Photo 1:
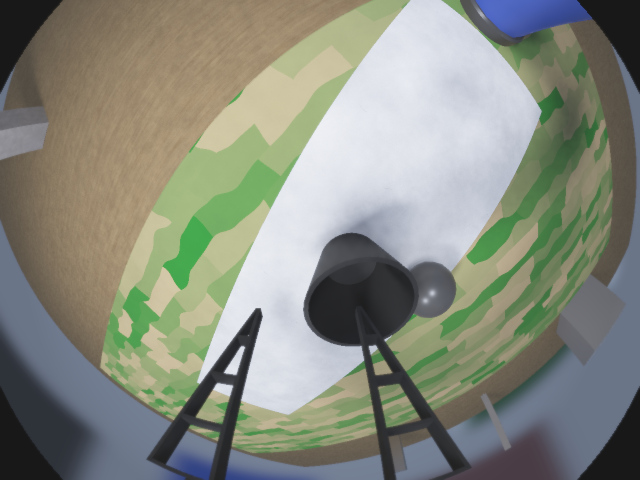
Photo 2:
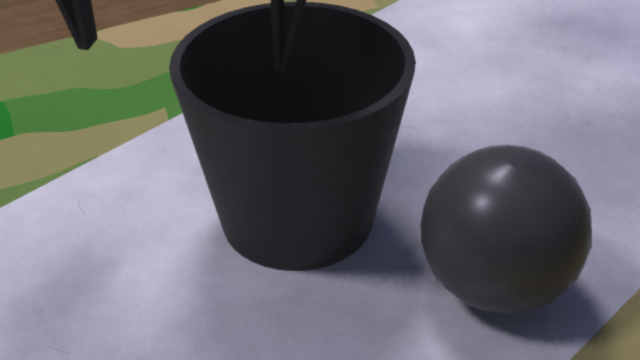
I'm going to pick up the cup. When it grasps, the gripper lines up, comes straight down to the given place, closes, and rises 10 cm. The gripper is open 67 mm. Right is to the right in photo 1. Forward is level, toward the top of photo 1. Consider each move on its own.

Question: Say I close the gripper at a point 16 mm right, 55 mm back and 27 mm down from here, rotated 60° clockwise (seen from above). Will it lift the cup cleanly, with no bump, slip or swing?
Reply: No.

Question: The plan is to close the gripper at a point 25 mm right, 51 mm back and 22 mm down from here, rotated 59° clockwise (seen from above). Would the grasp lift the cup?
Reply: No

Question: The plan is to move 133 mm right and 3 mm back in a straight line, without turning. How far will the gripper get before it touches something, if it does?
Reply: About 31 mm

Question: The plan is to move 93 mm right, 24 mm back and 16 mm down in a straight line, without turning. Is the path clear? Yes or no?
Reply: No
